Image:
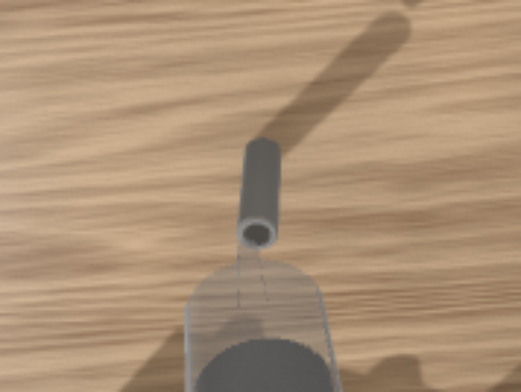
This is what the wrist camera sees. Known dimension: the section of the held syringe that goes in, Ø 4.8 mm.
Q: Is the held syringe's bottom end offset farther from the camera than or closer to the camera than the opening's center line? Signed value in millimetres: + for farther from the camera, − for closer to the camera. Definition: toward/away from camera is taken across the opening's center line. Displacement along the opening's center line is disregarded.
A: -1
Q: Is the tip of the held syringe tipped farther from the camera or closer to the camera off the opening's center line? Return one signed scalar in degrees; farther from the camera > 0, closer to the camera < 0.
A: +1
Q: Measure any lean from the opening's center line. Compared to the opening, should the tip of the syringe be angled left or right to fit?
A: Right.
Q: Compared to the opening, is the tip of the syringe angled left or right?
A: Left.
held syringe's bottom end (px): (246, 247)
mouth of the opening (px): (257, 234)
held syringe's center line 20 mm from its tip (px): (256, 325)
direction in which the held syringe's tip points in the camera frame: [-0.12, -0.45, 0.89]
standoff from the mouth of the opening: 5 mm
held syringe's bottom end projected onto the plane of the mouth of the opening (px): (248, 230)
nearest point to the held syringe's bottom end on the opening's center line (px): (255, 251)
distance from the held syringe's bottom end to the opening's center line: 2 mm
